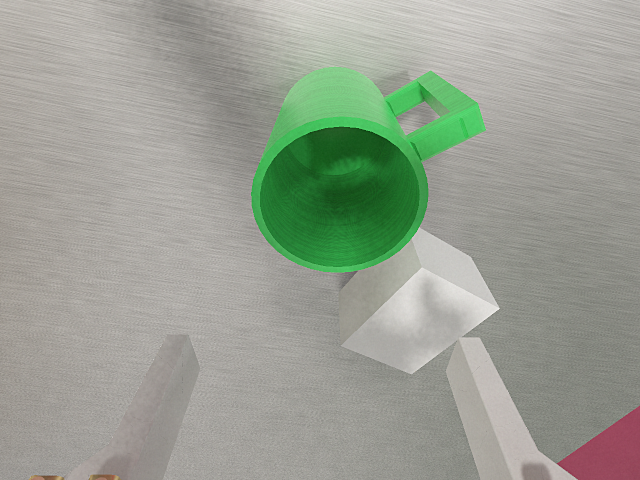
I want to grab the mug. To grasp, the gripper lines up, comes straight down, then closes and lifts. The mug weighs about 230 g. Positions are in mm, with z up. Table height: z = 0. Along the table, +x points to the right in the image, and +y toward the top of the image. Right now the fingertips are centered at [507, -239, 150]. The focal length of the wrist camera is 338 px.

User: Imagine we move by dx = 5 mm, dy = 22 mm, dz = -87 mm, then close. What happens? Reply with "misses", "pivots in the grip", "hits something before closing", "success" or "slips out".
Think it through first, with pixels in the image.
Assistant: Open fingertips: [246, 189] and [421, 190]
Their height above the table: 63 mm
Way in: clear.
The fingers overlap it by 42 mm from their tips.
Width at the pads: 70 mm
Once gripped, the pads press on it head-on.
Weight: about 230 g
Center of mass: [346, 147], 19 mm horizontally from the middle of where it's gripped
The pads can hold that.
Answer: success

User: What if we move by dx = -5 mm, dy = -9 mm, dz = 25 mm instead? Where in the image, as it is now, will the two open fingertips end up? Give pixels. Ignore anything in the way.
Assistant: [162, 435] and [452, 439]

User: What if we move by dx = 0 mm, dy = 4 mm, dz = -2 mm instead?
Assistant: [194, 340] and [452, 343]
